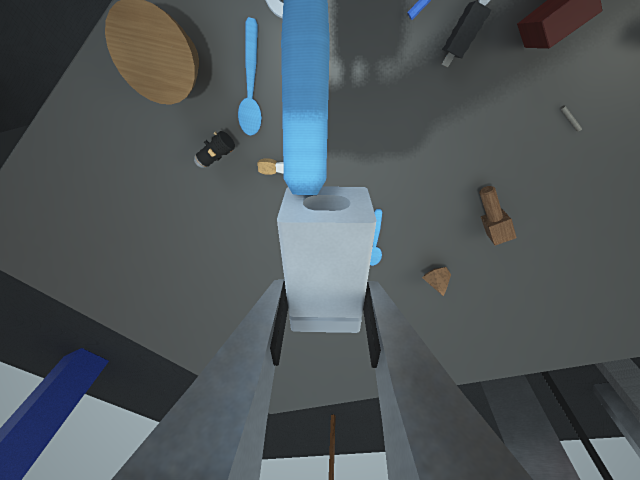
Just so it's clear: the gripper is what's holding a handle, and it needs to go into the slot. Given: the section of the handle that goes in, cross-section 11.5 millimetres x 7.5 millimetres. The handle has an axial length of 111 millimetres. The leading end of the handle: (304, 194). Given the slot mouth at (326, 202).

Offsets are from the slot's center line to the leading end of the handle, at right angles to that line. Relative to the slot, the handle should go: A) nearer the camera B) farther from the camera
A
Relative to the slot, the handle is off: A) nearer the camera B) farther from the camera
B
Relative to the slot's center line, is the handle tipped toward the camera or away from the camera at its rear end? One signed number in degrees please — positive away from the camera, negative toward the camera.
21
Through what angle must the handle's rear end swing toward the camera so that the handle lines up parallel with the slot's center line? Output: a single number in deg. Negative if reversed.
21
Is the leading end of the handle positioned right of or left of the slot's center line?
Left
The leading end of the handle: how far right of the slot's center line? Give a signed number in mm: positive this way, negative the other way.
-5.8
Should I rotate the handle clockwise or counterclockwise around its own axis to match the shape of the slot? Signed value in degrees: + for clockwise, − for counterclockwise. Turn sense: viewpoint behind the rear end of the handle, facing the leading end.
-8
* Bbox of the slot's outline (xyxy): [303, 195, 350, 210]
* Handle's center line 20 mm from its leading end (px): (305, 114)
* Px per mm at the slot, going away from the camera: 1.8
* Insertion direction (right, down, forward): [0.01, 0.80, 0.60]
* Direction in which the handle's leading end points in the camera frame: [-0.02, 0.96, 0.27]
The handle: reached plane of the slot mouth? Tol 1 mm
Yes
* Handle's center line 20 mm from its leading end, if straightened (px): (301, 113)
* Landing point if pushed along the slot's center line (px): (305, 197)
